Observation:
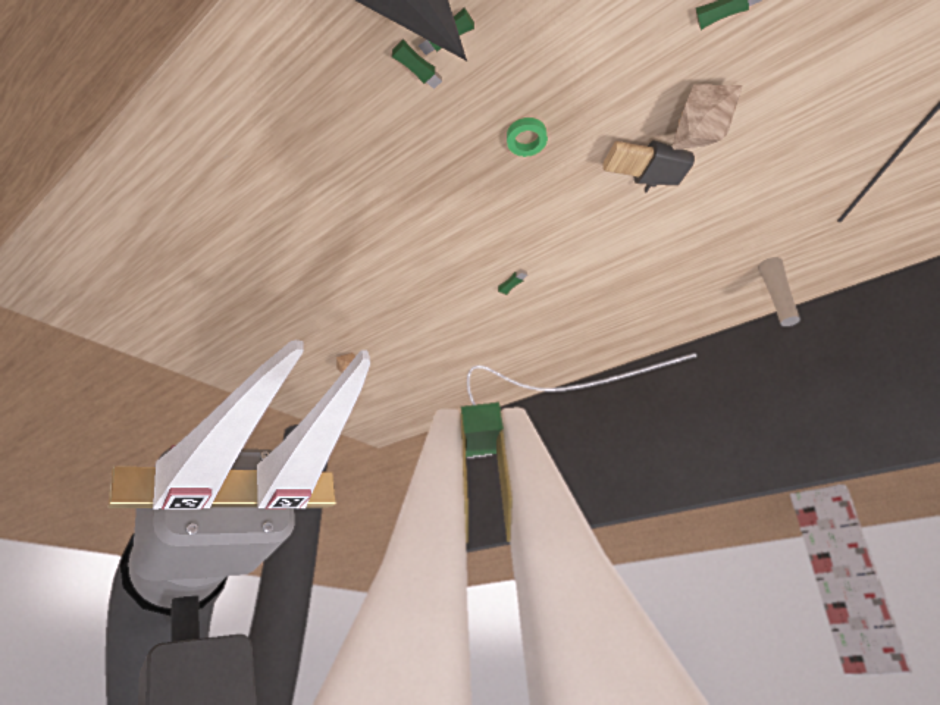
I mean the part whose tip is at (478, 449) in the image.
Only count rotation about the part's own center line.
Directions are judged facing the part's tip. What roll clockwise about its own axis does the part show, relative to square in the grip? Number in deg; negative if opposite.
+6
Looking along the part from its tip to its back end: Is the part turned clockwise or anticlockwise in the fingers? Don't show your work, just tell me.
Clockwise
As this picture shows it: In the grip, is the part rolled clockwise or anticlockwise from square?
Anticlockwise
